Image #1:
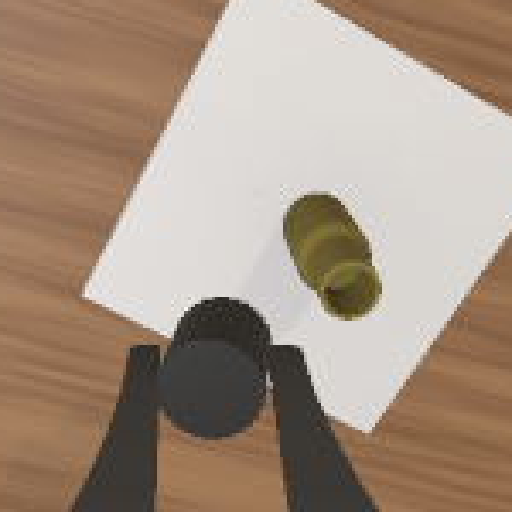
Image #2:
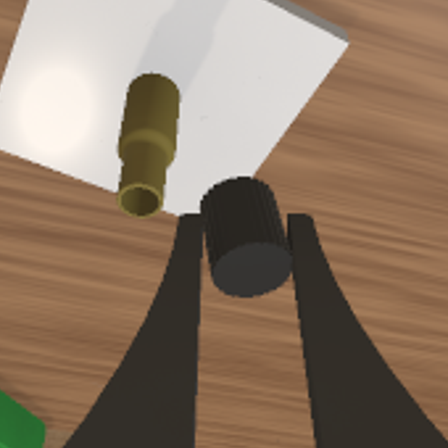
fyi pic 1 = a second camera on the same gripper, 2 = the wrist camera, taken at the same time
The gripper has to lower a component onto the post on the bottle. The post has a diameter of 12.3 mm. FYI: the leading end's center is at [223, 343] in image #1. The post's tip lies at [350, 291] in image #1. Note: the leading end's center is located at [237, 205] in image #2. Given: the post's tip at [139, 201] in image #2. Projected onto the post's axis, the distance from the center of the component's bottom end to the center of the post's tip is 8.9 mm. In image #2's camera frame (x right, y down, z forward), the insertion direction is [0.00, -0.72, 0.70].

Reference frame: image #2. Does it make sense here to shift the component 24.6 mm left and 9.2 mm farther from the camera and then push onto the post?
Not yet. Tilt the component's back end 9° left, pivoting on its leading end. Then make that move, and guide it straight on.
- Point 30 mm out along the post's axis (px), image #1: [382, 351]
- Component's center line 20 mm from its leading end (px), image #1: [210, 386]
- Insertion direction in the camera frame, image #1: [0.00, -0.42, 0.91]
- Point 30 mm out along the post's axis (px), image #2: [128, 290]
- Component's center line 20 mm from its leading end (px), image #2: [251, 266]
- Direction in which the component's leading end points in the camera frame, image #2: [-0.14, -0.72, 0.68]
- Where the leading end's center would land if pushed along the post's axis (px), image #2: [236, 181]
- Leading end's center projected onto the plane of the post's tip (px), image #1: [221, 325]
